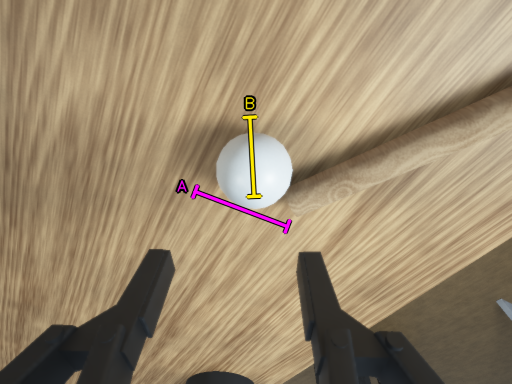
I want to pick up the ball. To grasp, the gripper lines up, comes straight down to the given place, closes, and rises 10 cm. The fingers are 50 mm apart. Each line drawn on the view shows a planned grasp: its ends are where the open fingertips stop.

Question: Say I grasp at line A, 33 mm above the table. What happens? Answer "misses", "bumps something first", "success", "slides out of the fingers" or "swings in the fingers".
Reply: slides out of the fingers

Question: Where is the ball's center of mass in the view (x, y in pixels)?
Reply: (254, 171)
